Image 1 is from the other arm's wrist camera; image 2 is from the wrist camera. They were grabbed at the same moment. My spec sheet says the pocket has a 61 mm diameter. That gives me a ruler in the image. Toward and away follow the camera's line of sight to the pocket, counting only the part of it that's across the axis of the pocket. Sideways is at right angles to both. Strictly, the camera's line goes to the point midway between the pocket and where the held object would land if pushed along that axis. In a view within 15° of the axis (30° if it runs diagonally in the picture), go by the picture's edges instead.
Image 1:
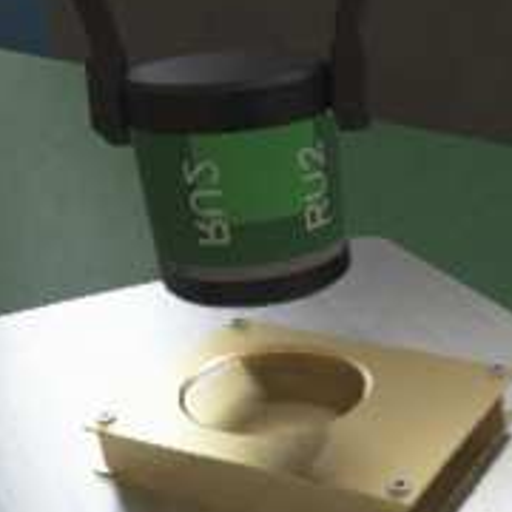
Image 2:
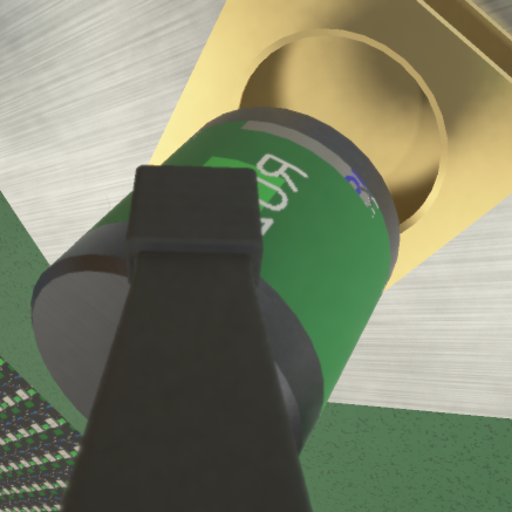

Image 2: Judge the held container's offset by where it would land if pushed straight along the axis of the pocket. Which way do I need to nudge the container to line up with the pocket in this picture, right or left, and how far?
Left, 2.0 mm
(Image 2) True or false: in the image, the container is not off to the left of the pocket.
True
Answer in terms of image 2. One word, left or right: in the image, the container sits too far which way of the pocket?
right
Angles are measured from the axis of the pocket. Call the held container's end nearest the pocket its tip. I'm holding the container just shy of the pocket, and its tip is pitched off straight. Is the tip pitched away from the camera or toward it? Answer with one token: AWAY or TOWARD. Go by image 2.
AWAY
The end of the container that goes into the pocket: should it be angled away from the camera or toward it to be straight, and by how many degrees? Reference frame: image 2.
Toward the camera, 3°
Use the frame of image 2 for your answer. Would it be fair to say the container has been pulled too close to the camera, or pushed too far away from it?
pulled
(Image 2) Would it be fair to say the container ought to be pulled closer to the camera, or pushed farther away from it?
pushed
